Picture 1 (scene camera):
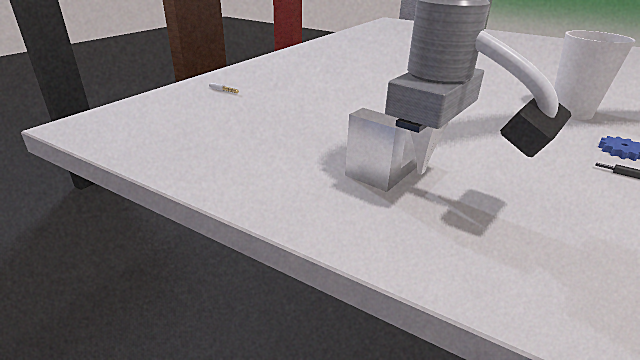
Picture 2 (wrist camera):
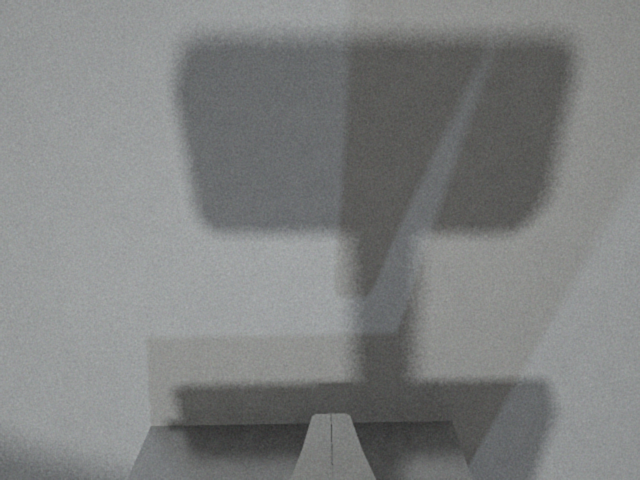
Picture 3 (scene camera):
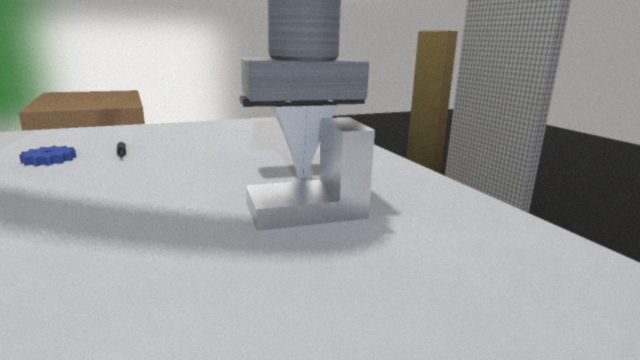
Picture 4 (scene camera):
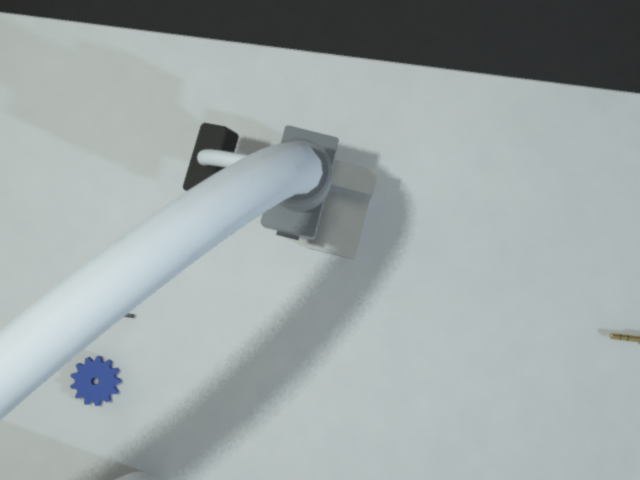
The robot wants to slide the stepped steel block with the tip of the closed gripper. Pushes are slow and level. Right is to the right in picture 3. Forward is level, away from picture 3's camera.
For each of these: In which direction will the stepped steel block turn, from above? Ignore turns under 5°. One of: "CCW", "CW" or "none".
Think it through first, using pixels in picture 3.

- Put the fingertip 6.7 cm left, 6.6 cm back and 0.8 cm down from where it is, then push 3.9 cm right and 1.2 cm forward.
Center of mass: (324, 180)
Path: (206, 213) to (262, 208)
The line of the push goes through the center of mass.
That leaves almost no lever to turn it.
Answer: none
